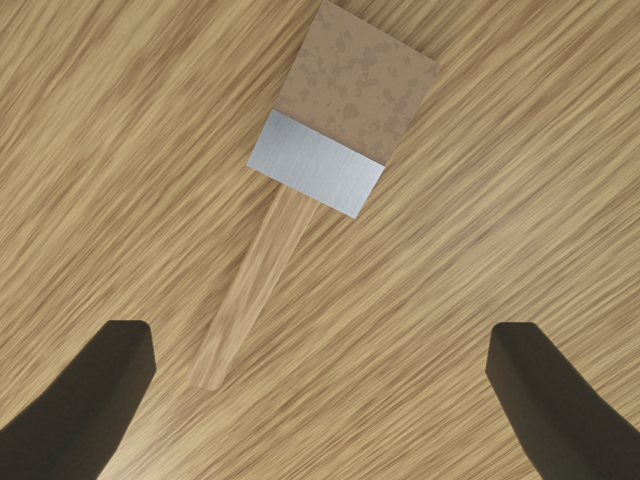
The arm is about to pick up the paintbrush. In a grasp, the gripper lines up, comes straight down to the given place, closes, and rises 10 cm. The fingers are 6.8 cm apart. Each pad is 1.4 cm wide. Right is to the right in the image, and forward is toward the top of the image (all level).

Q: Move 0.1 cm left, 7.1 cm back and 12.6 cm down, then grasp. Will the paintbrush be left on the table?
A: Yes.
